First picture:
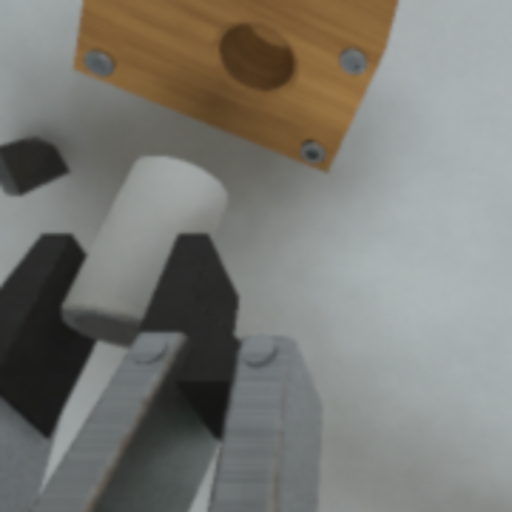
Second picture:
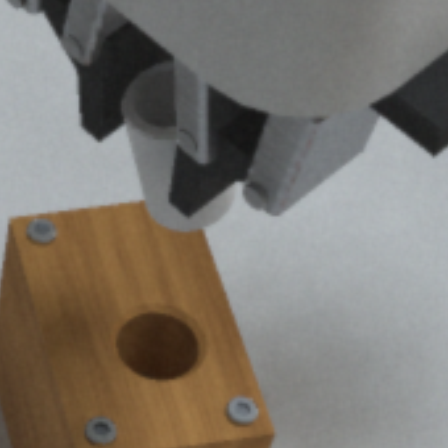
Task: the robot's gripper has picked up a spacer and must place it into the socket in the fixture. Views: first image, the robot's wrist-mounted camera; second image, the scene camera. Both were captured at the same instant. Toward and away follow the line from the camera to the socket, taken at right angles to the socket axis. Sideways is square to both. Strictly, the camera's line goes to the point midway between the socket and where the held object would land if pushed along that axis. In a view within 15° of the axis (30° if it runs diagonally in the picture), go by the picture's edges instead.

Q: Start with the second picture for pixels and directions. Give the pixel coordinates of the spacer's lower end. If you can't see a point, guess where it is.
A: (189, 193)
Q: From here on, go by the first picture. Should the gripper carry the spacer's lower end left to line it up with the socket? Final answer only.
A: No
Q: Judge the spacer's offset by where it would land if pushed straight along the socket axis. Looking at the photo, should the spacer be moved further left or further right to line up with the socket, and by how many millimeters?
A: Further right, 1 mm
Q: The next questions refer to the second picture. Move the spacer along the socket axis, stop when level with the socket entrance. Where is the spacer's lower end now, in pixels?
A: (152, 337)
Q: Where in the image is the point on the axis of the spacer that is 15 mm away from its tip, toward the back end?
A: (179, 146)
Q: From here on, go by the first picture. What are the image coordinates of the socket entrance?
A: (255, 61)
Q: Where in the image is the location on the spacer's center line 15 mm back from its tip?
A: (149, 254)
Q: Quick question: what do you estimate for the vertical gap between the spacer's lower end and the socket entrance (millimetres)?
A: 46
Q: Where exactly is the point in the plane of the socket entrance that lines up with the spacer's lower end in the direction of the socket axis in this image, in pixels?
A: (248, 61)
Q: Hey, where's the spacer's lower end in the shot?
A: (181, 184)
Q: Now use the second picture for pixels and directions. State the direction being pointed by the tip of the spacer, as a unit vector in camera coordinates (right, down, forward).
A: [0.27, 0.47, 0.84]
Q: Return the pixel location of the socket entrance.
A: (158, 342)
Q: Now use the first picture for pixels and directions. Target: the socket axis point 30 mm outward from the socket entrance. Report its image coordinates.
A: (216, 135)
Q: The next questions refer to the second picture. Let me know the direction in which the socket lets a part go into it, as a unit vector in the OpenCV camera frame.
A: [-0.02, 0.56, 0.83]
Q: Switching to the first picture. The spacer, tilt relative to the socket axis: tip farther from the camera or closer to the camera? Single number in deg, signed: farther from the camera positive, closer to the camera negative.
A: -17
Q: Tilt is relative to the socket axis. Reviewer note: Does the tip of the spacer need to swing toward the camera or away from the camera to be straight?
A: The tip needs to swing 17° away from the camera.
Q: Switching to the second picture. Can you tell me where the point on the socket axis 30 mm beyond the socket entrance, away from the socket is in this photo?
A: (182, 251)
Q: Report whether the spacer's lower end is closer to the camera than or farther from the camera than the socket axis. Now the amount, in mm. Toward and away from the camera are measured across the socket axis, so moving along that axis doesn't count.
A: 1 mm farther
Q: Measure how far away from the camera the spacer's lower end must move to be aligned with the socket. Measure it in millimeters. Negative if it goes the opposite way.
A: -1
